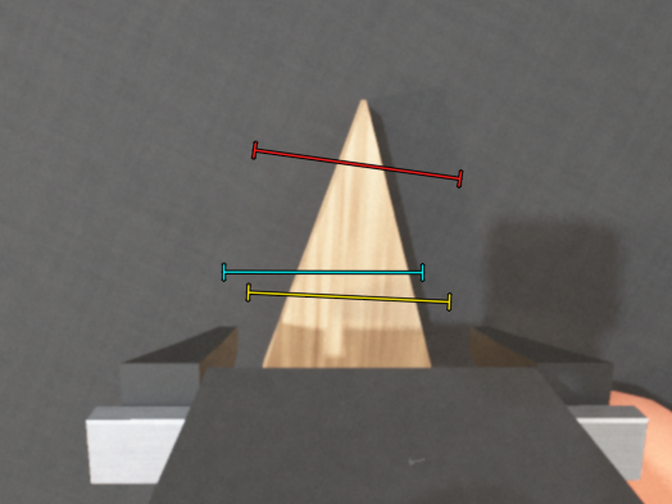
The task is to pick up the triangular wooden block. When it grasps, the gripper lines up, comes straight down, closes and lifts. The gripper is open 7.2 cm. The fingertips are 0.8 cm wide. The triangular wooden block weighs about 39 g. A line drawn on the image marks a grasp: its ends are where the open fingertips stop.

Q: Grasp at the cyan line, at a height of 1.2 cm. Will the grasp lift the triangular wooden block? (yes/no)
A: yes
